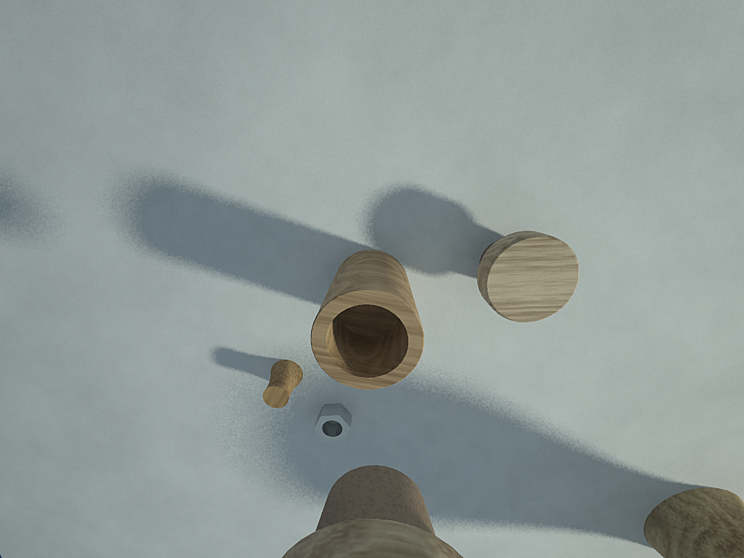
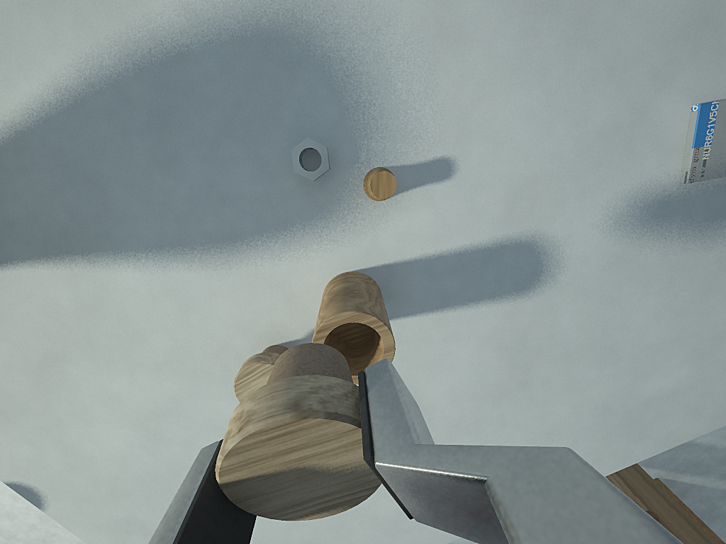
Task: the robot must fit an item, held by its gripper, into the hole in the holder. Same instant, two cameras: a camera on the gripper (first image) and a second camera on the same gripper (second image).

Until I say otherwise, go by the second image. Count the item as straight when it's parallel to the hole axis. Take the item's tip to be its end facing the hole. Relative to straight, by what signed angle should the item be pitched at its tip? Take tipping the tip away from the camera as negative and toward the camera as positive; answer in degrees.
-8°
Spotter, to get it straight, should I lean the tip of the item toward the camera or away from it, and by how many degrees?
Away from the camera, 8°
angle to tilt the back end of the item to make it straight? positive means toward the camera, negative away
+8°
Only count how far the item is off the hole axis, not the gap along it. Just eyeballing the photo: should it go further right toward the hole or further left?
It should go further right.
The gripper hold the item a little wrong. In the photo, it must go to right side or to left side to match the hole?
Right side
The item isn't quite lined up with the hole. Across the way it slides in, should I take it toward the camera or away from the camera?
away
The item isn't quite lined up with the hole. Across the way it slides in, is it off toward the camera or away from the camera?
toward
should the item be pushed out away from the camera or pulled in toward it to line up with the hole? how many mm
pushed out away from the camera, 17 mm
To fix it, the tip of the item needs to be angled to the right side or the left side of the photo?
It needs to be angled to the right side.
